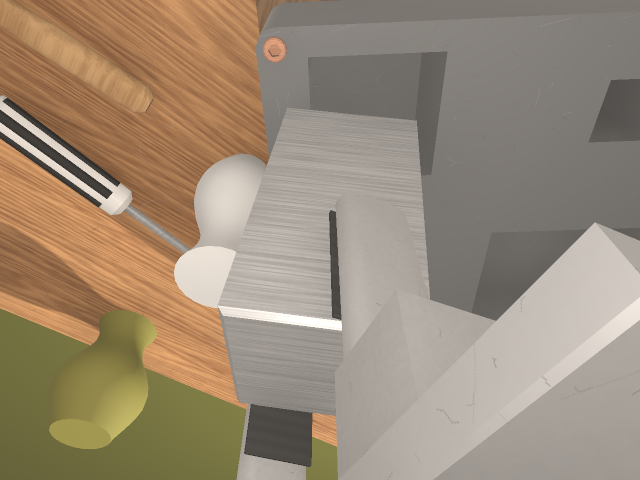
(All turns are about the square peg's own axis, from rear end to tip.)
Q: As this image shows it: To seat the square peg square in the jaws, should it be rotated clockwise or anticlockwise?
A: clockwise
